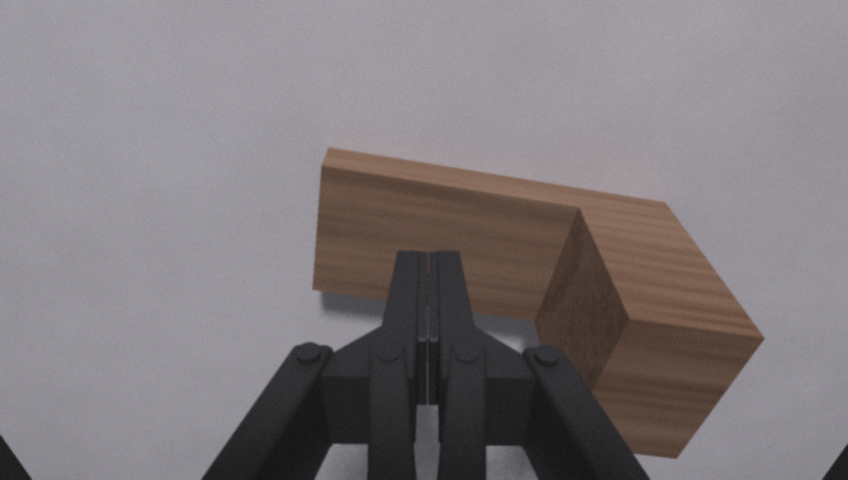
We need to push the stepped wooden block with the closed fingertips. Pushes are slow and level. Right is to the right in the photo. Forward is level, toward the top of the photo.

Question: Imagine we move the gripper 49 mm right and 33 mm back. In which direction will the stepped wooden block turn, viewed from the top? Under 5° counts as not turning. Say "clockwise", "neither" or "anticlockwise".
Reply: anticlockwise
